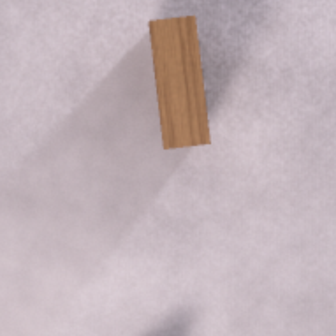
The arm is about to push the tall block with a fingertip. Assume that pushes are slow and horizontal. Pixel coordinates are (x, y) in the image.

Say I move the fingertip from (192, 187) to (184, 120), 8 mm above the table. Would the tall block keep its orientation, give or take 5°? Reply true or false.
true
